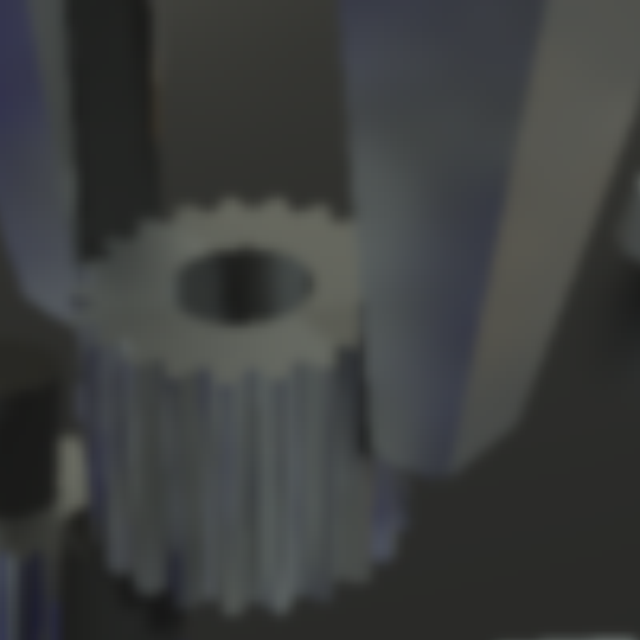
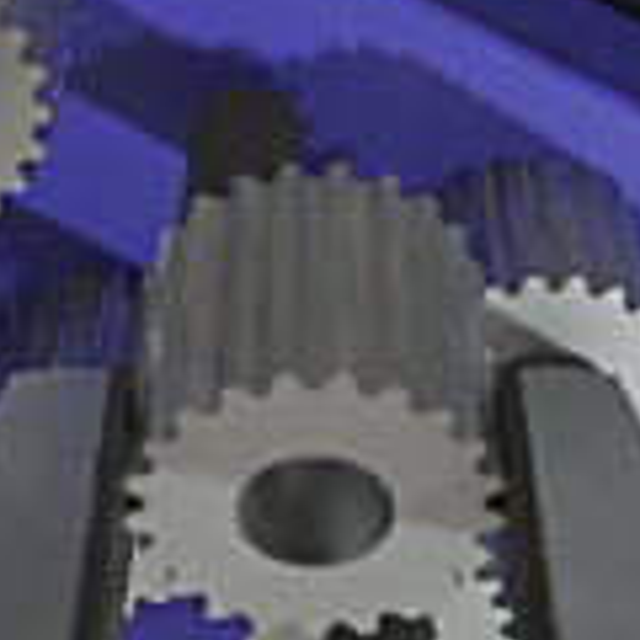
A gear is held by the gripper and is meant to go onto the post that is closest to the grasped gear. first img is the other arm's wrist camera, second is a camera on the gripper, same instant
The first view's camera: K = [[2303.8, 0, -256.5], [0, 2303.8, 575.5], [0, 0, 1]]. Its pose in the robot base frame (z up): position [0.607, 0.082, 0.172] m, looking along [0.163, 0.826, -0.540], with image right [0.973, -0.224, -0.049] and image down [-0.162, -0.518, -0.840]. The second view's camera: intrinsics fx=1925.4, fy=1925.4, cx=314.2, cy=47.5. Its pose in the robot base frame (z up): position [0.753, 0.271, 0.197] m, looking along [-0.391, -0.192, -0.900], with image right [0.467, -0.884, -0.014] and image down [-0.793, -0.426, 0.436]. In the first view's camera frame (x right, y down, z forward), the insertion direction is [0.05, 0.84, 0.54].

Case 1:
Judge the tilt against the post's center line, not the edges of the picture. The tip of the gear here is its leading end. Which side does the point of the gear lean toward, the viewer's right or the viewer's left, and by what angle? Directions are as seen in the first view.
The viewer's right, 4°
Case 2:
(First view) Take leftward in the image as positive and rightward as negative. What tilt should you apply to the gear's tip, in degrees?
4°
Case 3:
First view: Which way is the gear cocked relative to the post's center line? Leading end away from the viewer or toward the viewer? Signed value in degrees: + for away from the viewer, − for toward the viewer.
7
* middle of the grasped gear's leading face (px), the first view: (244, 513)
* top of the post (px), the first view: (124, 531)
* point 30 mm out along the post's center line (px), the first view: (140, 200)
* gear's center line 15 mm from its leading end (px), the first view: (242, 364)
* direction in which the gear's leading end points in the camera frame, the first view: [0.15, 0.77, 0.62]
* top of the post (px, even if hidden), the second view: (224, 349)
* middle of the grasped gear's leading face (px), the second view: (314, 294)
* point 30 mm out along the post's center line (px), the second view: (199, 610)
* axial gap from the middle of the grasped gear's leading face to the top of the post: 2.0 mm
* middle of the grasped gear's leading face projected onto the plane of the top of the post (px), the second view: (315, 279)
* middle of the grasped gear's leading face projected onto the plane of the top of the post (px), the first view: (243, 534)
